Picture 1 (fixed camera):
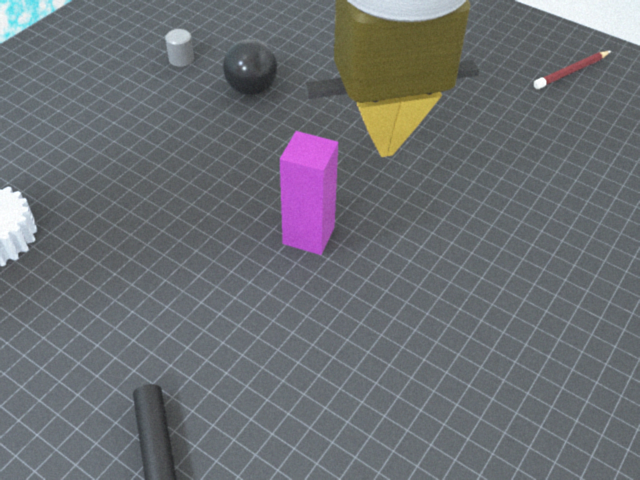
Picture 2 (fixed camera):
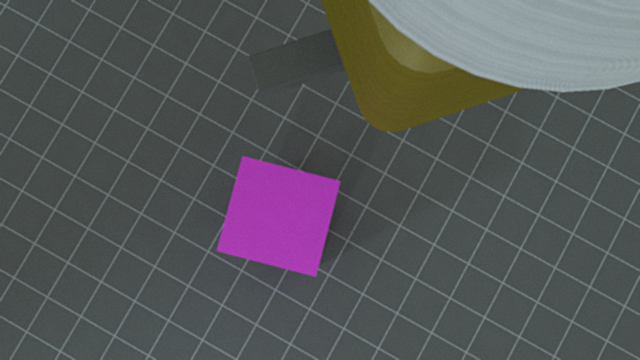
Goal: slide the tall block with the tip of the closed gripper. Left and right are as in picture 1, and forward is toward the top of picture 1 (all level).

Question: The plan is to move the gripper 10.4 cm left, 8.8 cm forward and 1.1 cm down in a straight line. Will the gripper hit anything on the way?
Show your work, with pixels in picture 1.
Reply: Path of the gripper's tip: (384, 152) to (242, 82)
Height above the table: 3.4 cm to 2.3 cm
After 12.9 cm, a finger hits the ball at (252, 75).
Answer: Yes
